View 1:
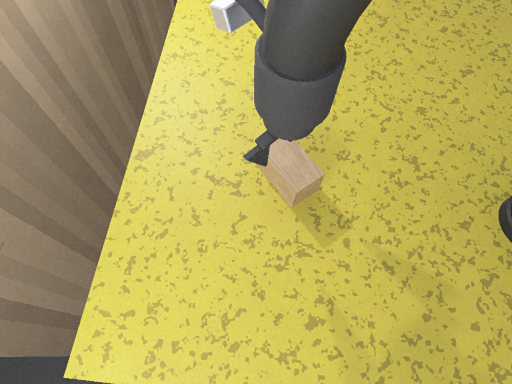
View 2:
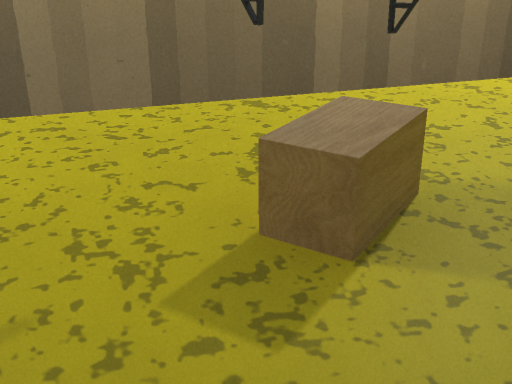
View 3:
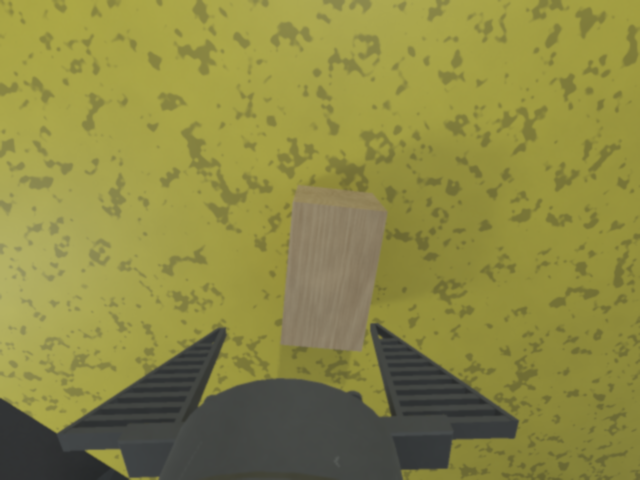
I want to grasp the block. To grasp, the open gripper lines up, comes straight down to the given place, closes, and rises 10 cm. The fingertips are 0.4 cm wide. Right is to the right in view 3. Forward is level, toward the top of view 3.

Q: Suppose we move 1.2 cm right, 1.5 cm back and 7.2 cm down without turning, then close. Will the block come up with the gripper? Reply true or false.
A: true

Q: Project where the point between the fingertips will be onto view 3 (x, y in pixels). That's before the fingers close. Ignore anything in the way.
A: (323, 283)

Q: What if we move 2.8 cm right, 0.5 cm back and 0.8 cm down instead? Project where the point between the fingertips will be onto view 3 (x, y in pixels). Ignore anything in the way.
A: (361, 329)

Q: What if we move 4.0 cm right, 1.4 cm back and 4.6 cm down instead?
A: (373, 302)

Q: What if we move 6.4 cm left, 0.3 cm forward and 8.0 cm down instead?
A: (206, 253)

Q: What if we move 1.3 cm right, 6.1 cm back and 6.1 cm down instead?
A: (325, 353)

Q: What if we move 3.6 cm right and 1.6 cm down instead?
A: (376, 308)

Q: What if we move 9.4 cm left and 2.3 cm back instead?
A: (88, 375)

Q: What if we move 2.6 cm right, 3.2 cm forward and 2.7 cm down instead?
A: (356, 236)

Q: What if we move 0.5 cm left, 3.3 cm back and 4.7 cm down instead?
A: (295, 330)
